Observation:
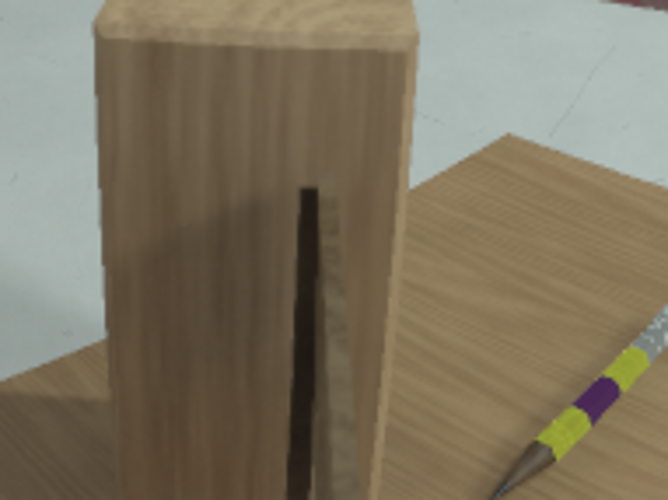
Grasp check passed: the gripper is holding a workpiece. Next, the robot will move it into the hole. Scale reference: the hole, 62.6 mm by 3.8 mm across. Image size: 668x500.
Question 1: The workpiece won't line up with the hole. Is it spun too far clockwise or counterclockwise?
It's spun 2° too far counterclockwise.

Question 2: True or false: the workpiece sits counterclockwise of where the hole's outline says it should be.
True.

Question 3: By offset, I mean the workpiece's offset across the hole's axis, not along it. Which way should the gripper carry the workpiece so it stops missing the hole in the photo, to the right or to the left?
It should carry it to the left.

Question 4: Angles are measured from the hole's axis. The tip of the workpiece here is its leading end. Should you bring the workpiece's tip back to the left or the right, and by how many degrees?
The right, 2°

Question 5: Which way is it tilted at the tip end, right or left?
left

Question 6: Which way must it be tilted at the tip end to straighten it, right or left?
right

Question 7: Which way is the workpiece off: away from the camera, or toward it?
toward
